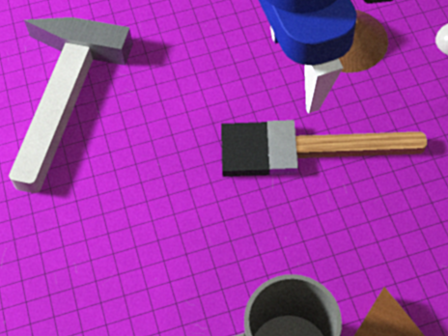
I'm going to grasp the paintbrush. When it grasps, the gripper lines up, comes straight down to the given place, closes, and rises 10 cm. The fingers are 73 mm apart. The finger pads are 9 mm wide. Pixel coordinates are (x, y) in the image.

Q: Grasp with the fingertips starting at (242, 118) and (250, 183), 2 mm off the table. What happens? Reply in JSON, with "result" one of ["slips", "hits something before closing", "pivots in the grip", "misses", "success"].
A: {"result": "success"}
